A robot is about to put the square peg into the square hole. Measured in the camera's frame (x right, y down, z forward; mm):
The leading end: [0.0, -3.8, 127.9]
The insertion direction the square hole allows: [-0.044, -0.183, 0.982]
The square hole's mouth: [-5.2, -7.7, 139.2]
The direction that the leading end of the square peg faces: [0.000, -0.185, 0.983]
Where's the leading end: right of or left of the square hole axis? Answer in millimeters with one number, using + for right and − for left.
4.7
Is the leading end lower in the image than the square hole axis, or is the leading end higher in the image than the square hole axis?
Lower
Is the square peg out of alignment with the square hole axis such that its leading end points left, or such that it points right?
Right
